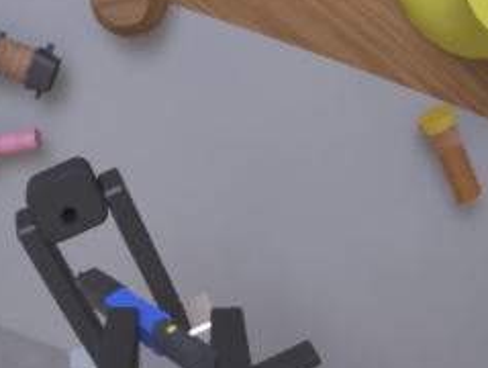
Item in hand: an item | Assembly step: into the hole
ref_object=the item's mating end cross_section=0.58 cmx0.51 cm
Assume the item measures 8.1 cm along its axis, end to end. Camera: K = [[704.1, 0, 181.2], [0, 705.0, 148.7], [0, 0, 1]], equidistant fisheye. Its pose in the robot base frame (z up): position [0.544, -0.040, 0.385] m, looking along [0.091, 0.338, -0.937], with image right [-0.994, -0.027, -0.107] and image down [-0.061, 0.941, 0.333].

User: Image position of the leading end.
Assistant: (82, 279)

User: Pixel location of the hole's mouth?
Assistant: (69, 216)

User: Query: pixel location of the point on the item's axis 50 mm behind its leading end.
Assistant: (147, 324)

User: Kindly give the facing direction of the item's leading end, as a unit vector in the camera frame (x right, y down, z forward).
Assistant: [-0.47, -0.08, 0.88]

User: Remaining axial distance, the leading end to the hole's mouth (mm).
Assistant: 12.6 mm

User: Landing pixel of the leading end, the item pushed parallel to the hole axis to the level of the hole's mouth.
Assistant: (81, 264)

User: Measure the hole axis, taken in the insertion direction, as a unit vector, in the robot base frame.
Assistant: [0.27, 0.12, -0.96]

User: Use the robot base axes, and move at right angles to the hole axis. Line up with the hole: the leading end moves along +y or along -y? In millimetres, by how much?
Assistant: -y, 17.7 mm

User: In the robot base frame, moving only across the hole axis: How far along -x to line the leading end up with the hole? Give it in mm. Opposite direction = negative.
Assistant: -3.9

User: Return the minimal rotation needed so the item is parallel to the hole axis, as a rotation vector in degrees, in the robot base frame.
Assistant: [-7, 18, 0]

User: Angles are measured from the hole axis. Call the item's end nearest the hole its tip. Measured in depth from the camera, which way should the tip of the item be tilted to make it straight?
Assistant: Toward the camera

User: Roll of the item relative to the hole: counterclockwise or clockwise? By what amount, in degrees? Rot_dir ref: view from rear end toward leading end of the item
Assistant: Can't tell exactly from this view: probably between 20 degrees clockwise and 10 degrees counterclockwise. A closer look or another angle would help.

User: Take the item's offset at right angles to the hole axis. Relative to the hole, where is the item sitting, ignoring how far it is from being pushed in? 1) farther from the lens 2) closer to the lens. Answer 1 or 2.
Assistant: 1

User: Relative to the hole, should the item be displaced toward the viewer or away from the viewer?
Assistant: Toward the viewer

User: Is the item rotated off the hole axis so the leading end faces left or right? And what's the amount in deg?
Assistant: left, 19 degrees

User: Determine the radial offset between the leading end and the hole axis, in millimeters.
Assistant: 18.1 mm
